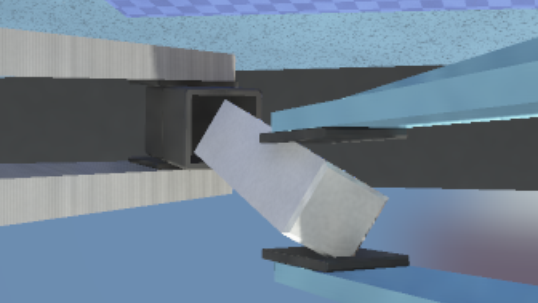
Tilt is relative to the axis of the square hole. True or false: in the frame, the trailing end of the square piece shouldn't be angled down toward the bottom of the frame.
True

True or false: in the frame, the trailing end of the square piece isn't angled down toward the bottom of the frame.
False

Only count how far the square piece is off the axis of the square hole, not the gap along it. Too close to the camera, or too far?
Too far.

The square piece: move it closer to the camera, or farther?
Closer

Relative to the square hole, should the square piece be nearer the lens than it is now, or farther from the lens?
Nearer

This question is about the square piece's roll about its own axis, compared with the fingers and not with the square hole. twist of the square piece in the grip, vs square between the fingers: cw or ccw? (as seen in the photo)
cw

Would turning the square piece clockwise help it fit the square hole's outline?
No.

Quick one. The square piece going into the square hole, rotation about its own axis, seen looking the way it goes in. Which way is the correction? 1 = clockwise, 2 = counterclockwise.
2

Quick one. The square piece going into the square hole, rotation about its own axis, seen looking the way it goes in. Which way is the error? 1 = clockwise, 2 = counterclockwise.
1

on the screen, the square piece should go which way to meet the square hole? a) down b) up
b

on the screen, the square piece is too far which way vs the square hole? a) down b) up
a
